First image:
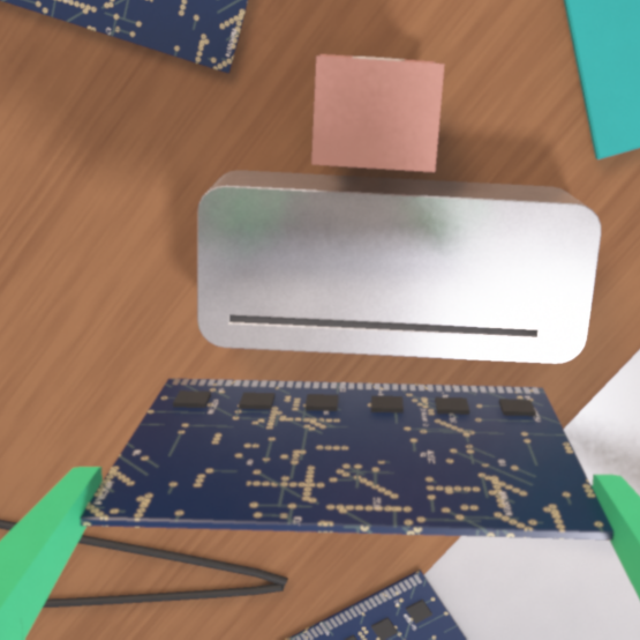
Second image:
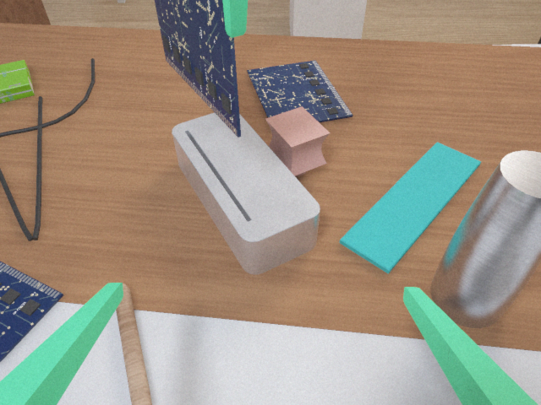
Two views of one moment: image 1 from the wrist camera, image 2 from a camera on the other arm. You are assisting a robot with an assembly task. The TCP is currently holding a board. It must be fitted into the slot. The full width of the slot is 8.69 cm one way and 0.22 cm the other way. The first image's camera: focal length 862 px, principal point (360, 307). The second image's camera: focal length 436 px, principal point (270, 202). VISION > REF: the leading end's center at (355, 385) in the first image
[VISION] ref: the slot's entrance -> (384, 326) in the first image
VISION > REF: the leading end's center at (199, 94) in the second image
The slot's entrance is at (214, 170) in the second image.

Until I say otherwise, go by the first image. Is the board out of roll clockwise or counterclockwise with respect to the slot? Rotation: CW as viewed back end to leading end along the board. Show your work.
Across its leading end, its midline runs from (177, 381) to (533, 390)
Matched to the slot, that would run from (177, 375) to (532, 395)
So it's rolled about 2° counterclockwise
Answer: Counterclockwise

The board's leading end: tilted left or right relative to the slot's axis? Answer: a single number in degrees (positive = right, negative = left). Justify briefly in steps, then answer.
Leading end at (355, 385)
50 mm back along its center line: (348, 491)
If it were straight, that would be at (357, 495)
The difference has a component of 8.3 px left
At about 5.7 px/mm, that's 8.3 / 5.7 = 1.5 mm
Its back end leans asin(1.5 / 50) = 2° that way, so its leading end points right
Answer: 2

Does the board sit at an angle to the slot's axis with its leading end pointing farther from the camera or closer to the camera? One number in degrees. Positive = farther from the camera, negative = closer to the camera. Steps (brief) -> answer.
Leading end at (355, 385)
50 mm back along its center line: (348, 491)
If it were straight, that would be at (357, 495)
The difference has a component of 4.4 px closer to the camera
At about 5.09 px/mm, that's 4.4 / 5.09 = 0.9 mm
Its back end leans asin(0.9 / 50) = 1° that way, so its leading end points farther from the camera
Answer: 1

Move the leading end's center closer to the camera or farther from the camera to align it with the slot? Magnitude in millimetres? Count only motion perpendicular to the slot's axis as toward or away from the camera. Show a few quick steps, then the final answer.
The first image: leading end at (355, 385), slot at (384, 326)
The second image: leading end at (199, 94), slot at (214, 170)
Let g be the gap along the axis, d the offset away from the first image's camera, and s the offset to the right in the first image
s ≈ -8.4 mm
In the first image it looks 12.8 mm out along the axis: 0.32 g + 0.95 d + 0.05 s = 12.8
In the second image it looks 39.2 mm out along the axis: 0.75 g - 0.29 d - 0.6 s = 39.2
Solving: g = 45.1 mm, d = -1.3 mm
Answer: 1.3 mm farther
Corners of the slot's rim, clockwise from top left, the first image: (234, 315), (532, 329), (532, 337), (234, 323)
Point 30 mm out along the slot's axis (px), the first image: (388, 364)
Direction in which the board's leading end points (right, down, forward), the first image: [0.02, -0.28, 0.96]
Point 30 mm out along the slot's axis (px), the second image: (208, 127)
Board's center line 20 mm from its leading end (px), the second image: (193, 57)
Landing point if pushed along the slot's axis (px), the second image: (209, 161)
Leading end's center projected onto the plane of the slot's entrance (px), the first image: (354, 323)

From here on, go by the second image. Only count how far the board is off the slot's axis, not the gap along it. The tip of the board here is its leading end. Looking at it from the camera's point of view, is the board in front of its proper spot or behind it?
behind

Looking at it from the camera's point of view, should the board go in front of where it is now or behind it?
front

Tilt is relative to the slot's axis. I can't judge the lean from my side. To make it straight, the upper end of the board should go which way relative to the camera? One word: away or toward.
toward
